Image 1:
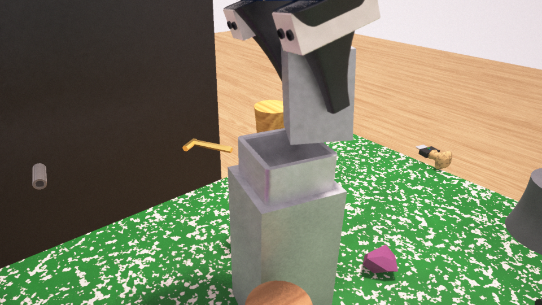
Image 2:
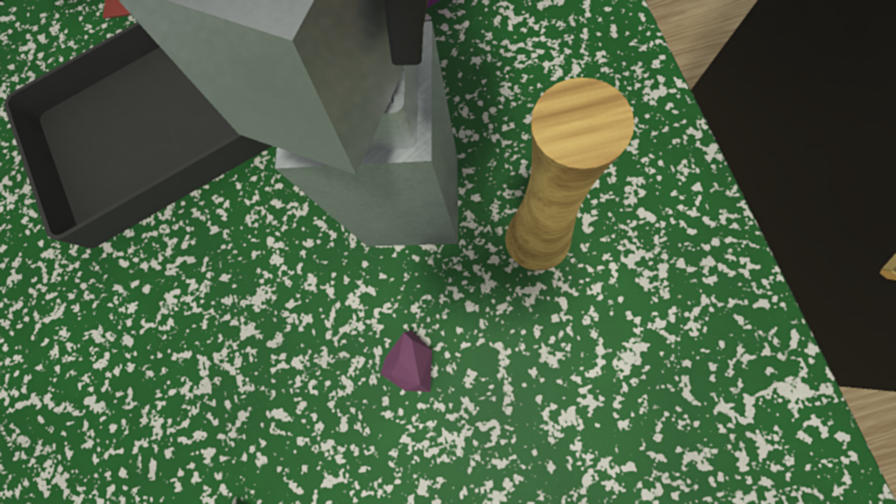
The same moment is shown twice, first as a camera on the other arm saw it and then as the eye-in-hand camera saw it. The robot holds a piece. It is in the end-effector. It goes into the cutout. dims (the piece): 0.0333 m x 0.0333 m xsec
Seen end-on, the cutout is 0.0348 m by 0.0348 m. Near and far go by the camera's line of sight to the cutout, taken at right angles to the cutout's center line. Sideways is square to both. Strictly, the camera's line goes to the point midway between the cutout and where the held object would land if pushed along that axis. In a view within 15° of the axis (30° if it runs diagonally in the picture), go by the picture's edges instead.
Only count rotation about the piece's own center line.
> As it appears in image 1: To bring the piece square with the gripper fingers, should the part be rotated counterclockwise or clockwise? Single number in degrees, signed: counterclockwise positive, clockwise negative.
20

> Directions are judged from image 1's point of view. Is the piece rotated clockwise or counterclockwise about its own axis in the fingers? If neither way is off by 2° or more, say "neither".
Clockwise

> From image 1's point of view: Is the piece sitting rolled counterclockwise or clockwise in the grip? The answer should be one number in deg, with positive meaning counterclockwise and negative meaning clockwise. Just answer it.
-20
